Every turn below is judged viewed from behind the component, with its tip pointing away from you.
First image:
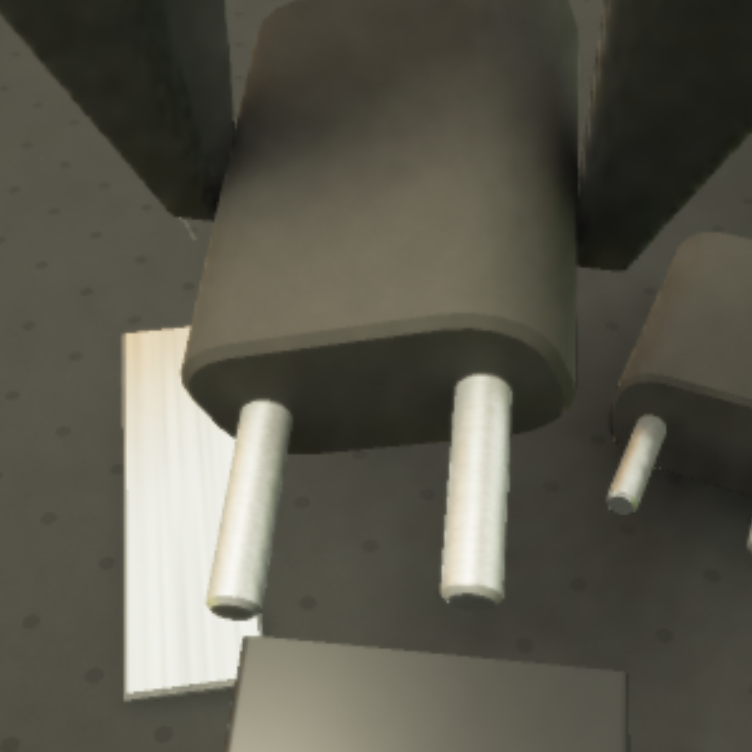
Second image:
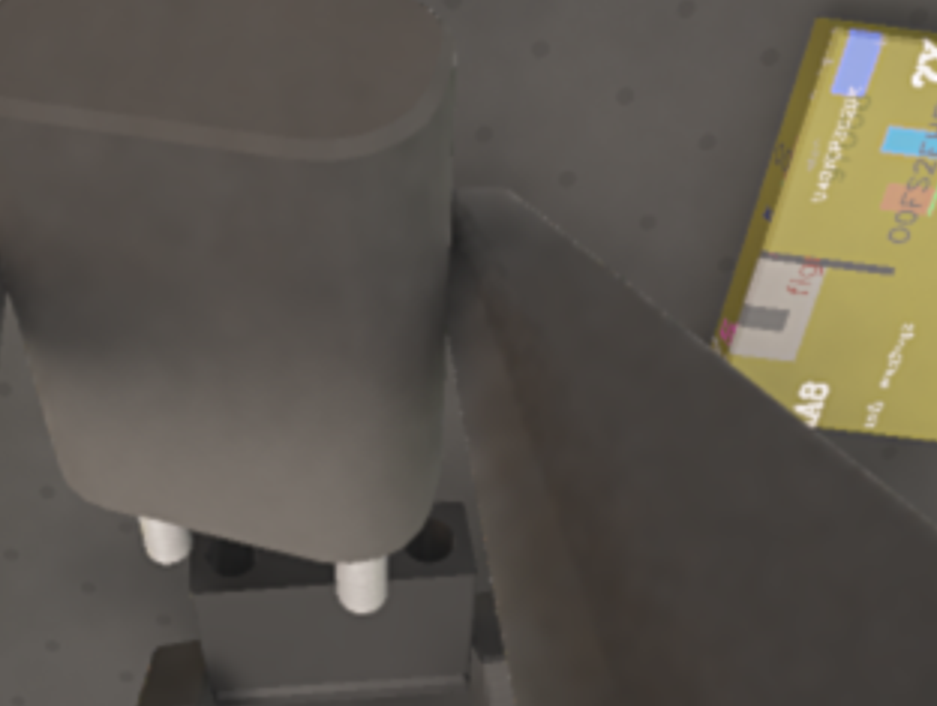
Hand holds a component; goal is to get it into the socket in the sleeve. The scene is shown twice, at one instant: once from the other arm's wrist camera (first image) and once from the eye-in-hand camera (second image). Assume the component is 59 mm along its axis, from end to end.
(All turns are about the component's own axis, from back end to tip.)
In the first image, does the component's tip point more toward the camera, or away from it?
toward
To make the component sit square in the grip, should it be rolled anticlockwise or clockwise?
anticlockwise
